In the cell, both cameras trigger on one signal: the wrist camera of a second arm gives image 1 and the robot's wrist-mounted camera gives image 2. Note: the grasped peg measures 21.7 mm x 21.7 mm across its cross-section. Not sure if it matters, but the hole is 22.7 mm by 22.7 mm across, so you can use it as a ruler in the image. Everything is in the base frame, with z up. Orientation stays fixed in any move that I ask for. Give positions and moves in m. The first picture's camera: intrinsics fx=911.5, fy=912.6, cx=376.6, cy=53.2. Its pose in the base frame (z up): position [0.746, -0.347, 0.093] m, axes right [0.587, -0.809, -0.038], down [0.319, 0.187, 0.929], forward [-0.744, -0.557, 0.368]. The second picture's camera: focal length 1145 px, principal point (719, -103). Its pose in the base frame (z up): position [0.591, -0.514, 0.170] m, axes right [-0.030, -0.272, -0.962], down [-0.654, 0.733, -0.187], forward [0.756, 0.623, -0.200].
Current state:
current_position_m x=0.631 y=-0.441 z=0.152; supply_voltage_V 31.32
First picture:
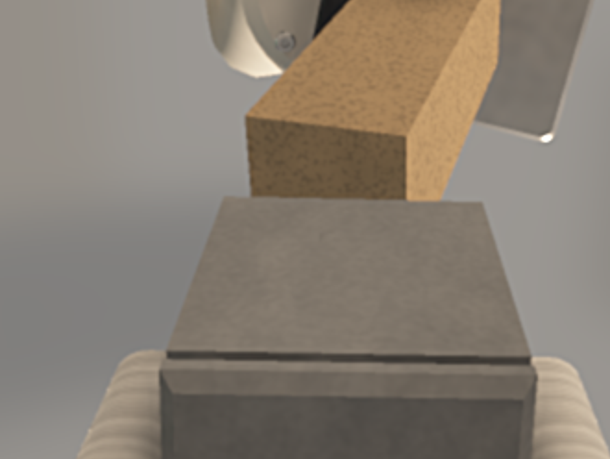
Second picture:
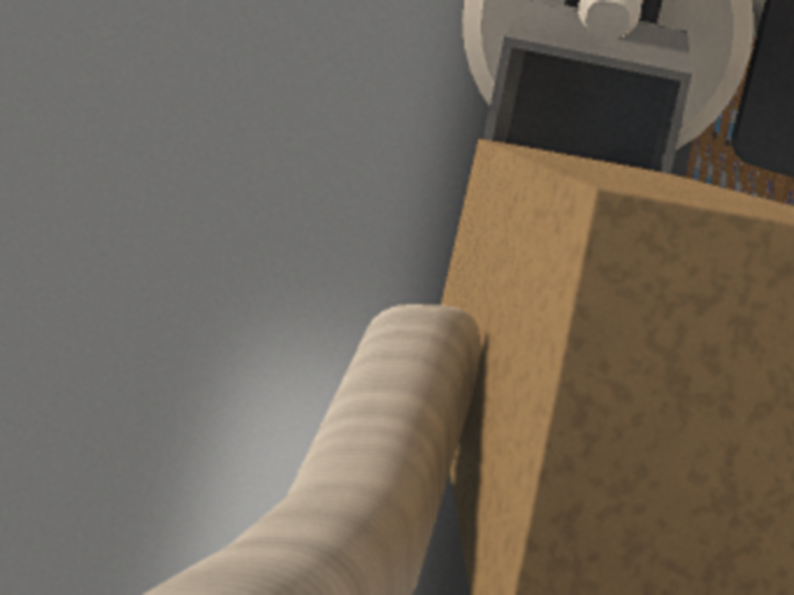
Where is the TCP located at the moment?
x=0.631 y=-0.441 z=0.152
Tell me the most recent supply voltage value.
31.32 V
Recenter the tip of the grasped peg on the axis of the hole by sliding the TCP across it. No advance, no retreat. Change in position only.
x=0.002 y=-0.003 z=0.000
